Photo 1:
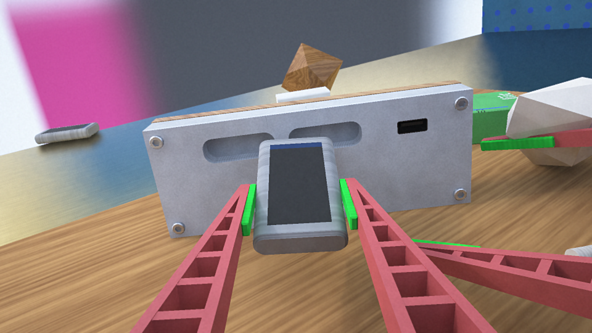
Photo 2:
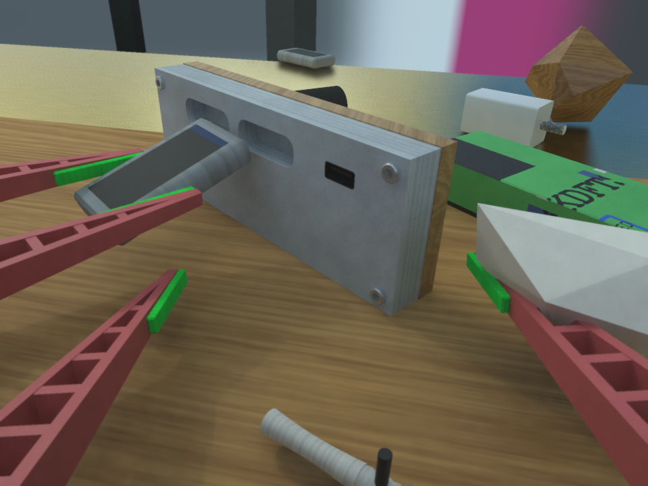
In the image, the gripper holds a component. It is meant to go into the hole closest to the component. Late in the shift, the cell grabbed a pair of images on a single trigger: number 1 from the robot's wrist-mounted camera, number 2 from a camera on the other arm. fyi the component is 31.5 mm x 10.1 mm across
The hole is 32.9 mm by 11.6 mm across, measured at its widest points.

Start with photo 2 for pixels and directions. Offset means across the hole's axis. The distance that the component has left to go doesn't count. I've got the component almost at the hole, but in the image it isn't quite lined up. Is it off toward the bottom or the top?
top
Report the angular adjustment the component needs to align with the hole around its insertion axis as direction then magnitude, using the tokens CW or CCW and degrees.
CCW 3.9
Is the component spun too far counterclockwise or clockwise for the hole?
Clockwise
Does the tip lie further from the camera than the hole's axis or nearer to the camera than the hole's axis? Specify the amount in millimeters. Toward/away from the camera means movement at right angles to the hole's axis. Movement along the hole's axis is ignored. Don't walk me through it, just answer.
12 mm further
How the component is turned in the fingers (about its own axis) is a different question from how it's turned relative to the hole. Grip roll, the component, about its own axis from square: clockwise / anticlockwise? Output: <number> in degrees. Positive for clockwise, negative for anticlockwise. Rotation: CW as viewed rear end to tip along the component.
0.0
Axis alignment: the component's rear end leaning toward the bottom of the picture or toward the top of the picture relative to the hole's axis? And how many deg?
16.1° down
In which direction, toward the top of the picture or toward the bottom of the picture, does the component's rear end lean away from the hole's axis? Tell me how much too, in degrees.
16.1° down
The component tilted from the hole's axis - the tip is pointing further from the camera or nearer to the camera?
nearer
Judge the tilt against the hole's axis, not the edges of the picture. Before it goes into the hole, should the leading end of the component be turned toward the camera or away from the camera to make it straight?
away
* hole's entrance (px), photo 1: (325, 137)
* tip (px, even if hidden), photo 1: (296, 146)
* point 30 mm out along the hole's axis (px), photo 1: (331, 159)
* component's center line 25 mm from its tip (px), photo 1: (297, 184)
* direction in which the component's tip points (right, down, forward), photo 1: [-0.03, -0.63, 0.78]
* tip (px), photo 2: (226, 138)
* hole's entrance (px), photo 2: (264, 142)
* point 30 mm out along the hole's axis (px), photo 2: (192, 162)
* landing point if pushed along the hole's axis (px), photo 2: (243, 134)
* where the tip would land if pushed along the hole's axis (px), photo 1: (295, 141)
